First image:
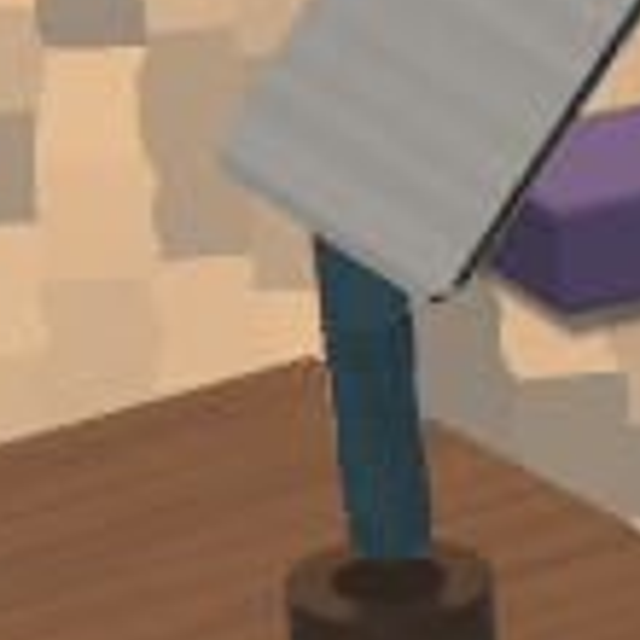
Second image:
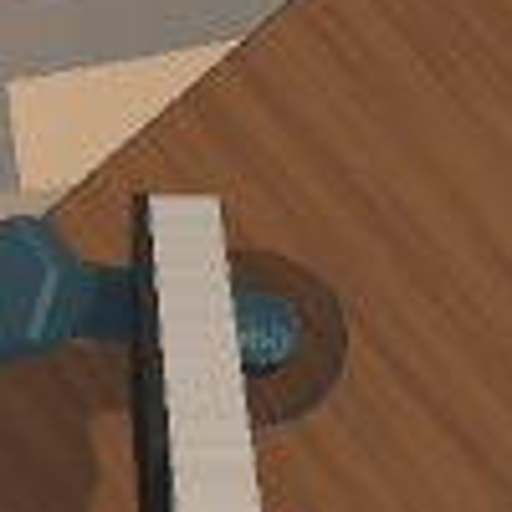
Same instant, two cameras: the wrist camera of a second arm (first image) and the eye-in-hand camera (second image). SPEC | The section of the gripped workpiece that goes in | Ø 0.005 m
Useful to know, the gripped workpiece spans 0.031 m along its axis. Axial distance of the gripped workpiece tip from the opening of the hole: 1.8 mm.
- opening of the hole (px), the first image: (388, 579)
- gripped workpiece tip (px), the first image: (390, 534)
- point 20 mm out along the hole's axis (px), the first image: (366, 242)
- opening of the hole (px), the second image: (246, 332)
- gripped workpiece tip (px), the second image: (268, 329)
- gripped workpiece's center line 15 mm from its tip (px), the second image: (145, 309)
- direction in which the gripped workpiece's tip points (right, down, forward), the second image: [0.59, 0.21, 0.78]
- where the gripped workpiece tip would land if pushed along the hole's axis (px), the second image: (274, 332)
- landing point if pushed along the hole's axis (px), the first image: (393, 564)

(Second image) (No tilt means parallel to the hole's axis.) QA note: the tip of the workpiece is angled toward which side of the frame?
Right

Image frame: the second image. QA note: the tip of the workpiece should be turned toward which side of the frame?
Left
